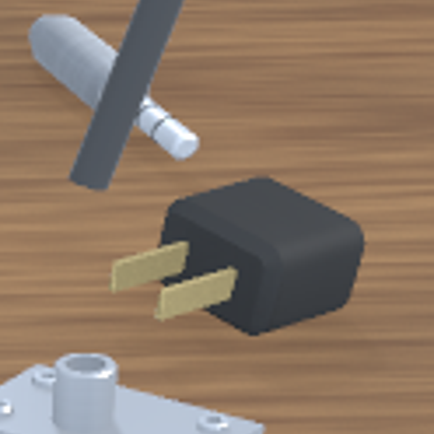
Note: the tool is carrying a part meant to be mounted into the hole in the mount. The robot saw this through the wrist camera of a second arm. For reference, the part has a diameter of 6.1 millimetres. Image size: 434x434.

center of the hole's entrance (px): (85, 363)
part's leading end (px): (87, 183)
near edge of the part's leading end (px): (88, 188)
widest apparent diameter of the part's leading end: 41 px
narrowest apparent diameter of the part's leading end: 9 px
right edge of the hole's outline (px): (106, 364)
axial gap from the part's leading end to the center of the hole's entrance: 31.2 mm
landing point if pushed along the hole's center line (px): (79, 369)
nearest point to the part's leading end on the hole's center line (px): (94, 178)
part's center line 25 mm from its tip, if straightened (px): (95, 21)
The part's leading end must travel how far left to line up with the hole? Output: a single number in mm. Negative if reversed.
-0.9
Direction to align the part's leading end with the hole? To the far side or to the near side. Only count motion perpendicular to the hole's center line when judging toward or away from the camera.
far side
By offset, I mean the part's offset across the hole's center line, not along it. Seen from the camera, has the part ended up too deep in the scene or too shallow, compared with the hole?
Too shallow
